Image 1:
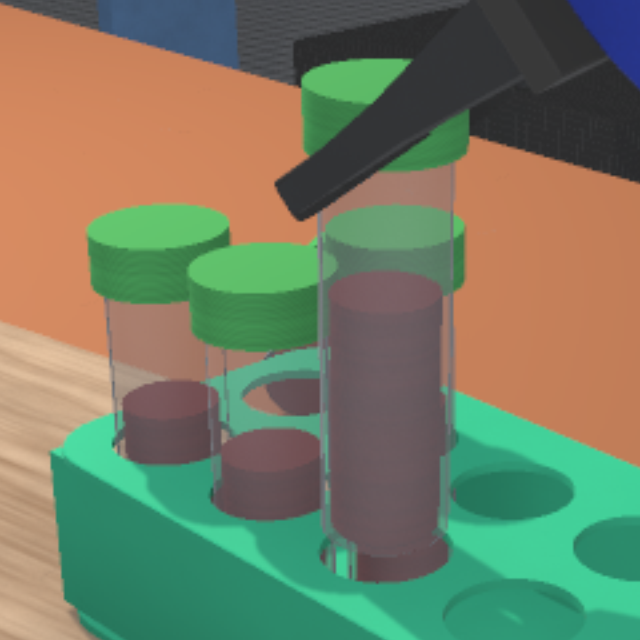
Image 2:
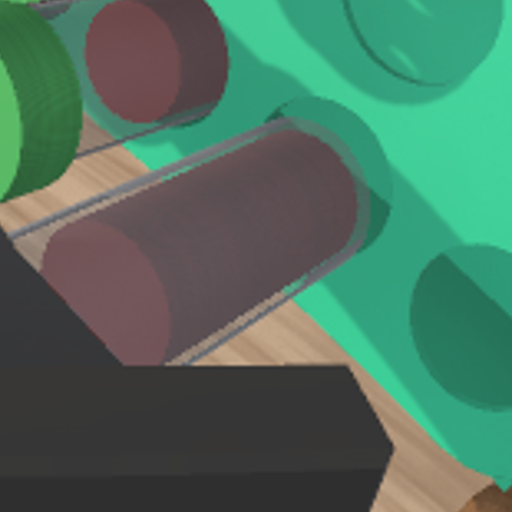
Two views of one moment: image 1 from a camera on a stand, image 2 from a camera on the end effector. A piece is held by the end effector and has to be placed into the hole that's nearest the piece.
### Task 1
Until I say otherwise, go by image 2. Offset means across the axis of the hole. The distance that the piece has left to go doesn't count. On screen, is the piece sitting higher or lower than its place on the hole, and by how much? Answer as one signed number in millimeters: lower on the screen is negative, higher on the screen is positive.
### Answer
-1.1 mm

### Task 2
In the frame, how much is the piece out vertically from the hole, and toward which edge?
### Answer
1.1 mm, toward the bottom edge

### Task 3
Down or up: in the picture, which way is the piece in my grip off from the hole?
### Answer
down

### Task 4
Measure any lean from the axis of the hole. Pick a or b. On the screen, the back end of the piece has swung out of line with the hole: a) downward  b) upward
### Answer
a

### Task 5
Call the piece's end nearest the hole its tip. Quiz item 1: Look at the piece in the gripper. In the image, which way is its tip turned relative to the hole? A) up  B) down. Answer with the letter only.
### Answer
A

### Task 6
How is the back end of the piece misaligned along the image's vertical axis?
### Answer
Tilted down
